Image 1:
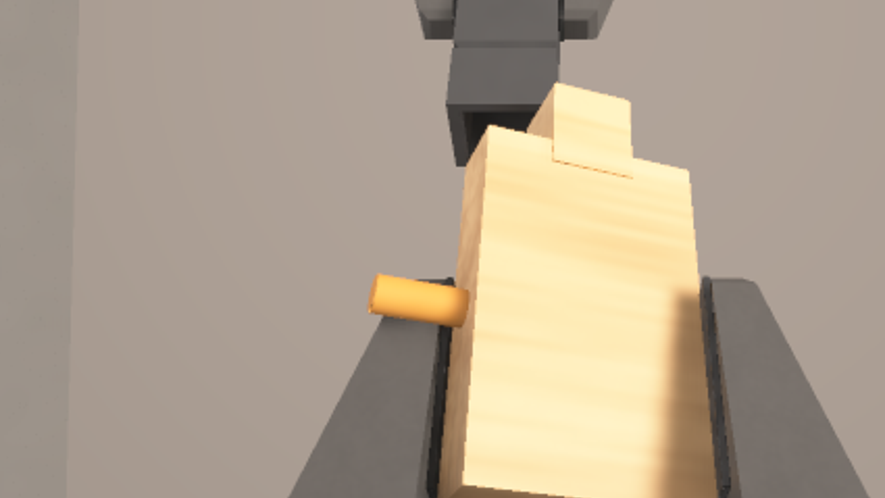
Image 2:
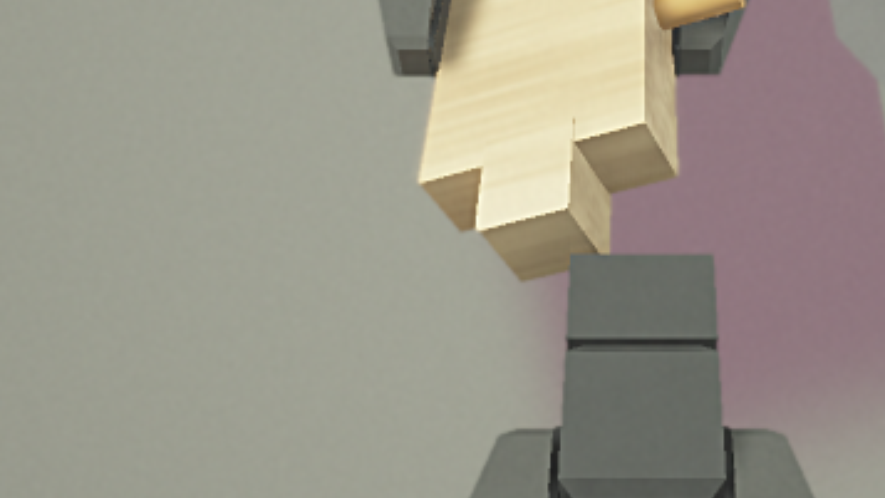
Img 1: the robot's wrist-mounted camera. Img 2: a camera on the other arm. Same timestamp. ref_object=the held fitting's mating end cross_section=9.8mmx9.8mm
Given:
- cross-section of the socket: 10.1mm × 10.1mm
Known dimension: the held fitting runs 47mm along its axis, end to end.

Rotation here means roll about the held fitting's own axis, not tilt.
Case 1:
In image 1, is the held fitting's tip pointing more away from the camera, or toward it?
away
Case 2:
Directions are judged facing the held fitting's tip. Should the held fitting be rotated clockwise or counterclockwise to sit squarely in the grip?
clockwise
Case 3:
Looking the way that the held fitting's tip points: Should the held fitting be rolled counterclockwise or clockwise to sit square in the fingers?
counterclockwise
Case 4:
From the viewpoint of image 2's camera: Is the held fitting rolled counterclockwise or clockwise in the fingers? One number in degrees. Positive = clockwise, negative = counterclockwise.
-22
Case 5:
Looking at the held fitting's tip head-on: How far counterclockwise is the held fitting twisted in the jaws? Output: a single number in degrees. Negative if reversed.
22
